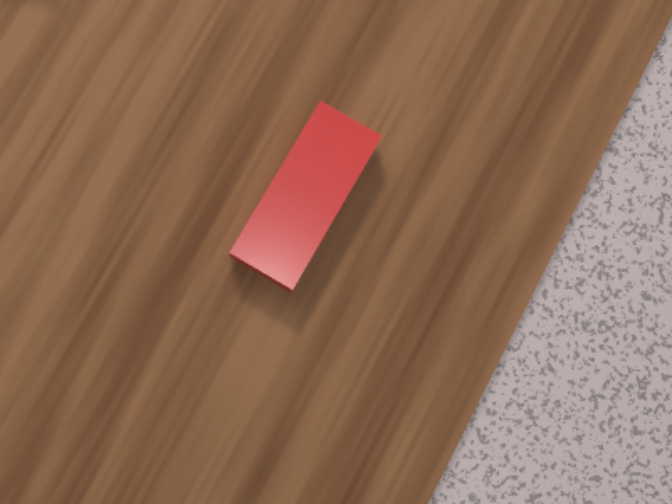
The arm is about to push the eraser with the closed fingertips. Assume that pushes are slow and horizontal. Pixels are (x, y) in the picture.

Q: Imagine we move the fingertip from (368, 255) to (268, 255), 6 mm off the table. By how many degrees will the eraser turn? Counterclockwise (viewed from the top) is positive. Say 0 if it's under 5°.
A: -35
